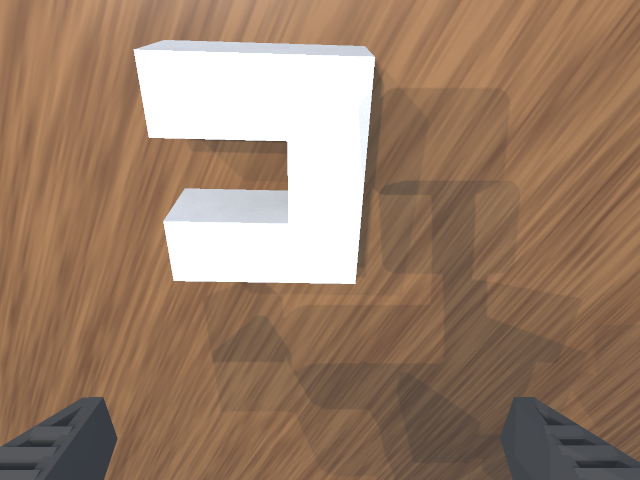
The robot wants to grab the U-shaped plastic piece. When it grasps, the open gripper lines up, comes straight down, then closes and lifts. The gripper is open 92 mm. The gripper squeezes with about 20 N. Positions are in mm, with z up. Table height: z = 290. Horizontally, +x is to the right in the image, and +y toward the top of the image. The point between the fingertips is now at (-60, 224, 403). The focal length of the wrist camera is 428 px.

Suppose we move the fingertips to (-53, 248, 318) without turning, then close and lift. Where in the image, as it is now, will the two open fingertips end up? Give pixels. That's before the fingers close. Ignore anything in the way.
(207, 183) and (450, 185)

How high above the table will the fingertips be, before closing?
28 mm

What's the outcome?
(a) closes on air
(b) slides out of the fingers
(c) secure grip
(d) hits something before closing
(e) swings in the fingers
c

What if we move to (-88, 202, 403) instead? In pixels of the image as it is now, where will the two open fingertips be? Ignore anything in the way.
(20, 477) and (378, 476)

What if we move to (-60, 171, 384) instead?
(174, 474) and (449, 473)

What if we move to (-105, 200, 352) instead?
(58, 342) and (314, 342)

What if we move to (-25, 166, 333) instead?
(287, 369) and (494, 369)
